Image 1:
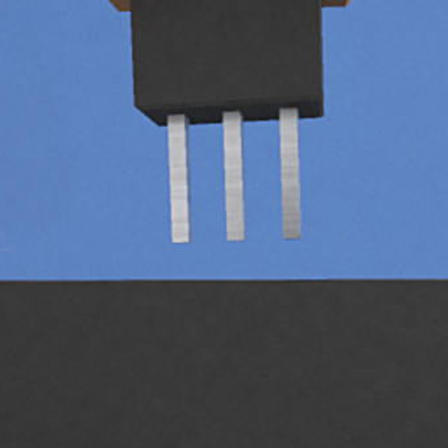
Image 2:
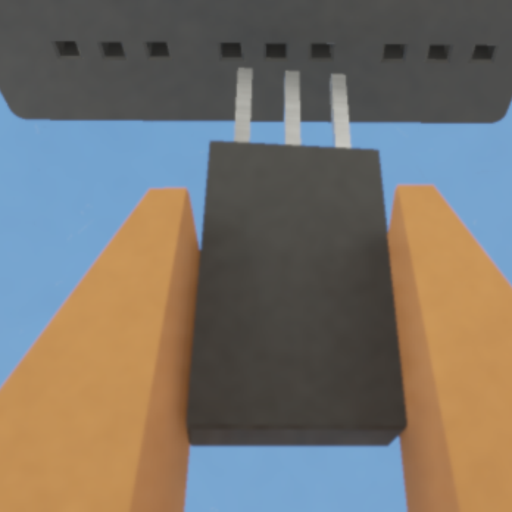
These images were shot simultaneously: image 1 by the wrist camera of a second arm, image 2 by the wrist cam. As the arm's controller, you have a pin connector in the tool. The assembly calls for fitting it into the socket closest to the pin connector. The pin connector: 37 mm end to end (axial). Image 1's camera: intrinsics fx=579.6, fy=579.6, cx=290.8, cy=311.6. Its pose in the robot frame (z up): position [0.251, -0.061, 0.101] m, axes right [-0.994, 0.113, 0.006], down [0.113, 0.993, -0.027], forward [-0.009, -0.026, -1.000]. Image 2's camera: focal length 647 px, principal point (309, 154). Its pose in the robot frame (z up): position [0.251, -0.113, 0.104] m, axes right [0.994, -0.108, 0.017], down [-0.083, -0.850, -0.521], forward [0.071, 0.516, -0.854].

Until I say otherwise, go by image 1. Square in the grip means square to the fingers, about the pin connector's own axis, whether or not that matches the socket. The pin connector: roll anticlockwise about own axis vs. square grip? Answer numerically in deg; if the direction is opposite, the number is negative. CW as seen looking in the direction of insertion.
-6.2

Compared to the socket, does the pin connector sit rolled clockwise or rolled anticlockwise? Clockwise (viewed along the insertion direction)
Clockwise

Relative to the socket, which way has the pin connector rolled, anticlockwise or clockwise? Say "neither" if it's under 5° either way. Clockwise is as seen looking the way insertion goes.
Clockwise

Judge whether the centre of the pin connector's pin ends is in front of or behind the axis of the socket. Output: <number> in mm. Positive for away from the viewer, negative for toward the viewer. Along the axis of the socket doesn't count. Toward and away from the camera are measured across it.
0

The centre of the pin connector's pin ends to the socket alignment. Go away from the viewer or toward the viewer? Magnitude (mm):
0 mm
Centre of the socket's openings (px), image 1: (257, 279)
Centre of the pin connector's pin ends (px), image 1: (237, 240)
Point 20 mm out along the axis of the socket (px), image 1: (255, 56)
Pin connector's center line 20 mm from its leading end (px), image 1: (230, 16)
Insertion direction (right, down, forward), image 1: [0.00, 1.00, 0.06]
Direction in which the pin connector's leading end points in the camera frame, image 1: [0.03, 1.00, 0.05]
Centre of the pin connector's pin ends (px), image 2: (291, 76)
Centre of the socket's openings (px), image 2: (276, 52)
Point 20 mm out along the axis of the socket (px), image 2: (269, 203)
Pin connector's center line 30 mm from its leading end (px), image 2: (294, 345)
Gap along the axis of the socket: 4 mm
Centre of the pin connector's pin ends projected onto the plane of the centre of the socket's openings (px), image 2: (292, 52)
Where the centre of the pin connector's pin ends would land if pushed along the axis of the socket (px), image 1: (237, 279)

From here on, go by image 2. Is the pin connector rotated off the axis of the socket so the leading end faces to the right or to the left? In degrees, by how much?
Left, 1.4°

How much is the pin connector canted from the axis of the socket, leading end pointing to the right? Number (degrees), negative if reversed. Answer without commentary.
-1.4
